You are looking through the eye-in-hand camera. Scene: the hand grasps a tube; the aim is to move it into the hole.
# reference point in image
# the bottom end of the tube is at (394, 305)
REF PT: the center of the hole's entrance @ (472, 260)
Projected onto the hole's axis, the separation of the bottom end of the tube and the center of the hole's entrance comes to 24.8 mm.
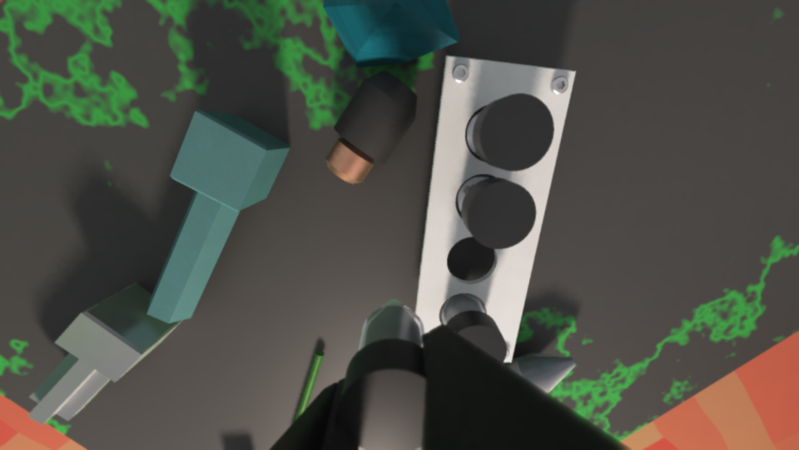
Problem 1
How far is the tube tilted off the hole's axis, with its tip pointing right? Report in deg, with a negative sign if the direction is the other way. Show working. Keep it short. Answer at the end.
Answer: Tip at (394, 305)
30 mm back along its center line: (392, 364)
If it were straight, that would be at (392, 364)
The difference has a component of 0.0 px right
At about 3.86 px/mm, that's 0.0 / 3.86 = 0.0 mm
Its tail end leans asin(0.0 / 30) = 0° that way
Answer: 0

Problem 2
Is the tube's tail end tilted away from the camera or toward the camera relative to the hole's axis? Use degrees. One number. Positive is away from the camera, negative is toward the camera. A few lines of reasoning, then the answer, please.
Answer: If it were straight, the tube would be seen about 29° from end-on
It's seen about 29° from end-on
Its tail end leans 29 - 29 = 0°
Answer: 0

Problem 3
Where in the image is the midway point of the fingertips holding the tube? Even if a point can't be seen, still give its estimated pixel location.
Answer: (392, 368)

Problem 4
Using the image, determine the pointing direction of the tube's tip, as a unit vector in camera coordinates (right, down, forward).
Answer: [-0.03, -0.28, 0.96]

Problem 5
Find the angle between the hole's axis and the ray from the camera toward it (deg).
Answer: 25°

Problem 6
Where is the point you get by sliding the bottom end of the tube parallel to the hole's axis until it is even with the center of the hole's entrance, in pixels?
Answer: (394, 275)

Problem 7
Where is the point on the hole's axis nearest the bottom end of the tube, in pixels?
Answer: (487, 287)
